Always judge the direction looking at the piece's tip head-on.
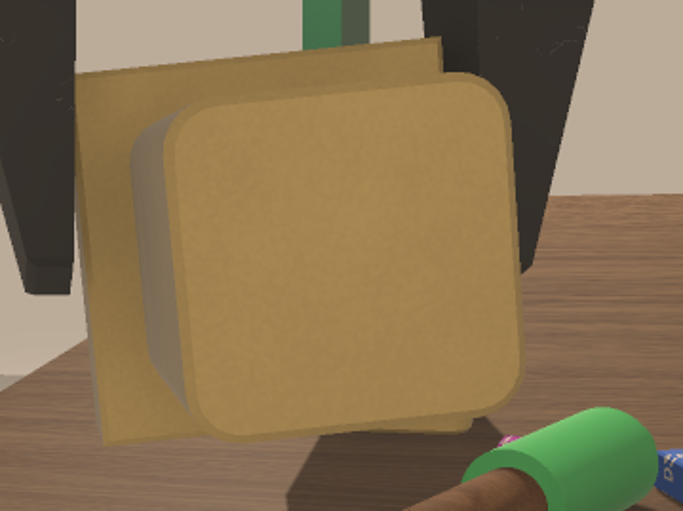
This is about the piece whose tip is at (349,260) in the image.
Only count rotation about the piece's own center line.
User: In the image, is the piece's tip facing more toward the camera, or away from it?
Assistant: toward
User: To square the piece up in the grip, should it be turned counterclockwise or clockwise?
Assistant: clockwise
